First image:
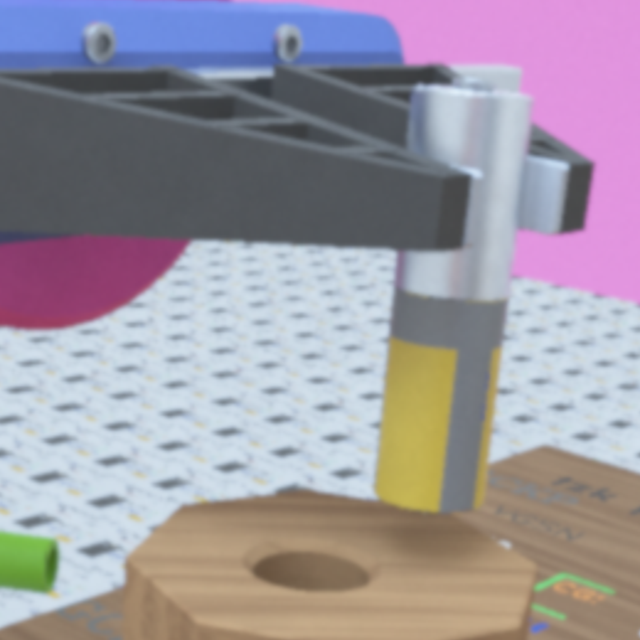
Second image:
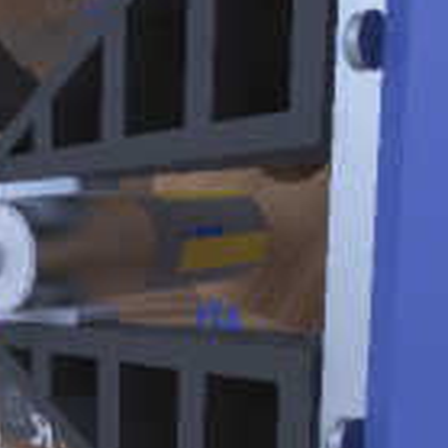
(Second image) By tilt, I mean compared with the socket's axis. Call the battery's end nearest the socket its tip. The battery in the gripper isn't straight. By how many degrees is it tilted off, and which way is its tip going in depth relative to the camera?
2.2°, tip away from the camera
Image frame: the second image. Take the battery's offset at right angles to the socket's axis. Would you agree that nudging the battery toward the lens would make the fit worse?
No
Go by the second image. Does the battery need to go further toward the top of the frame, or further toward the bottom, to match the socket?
Further toward the top
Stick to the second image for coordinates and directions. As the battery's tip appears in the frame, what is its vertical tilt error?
Tip tilted up
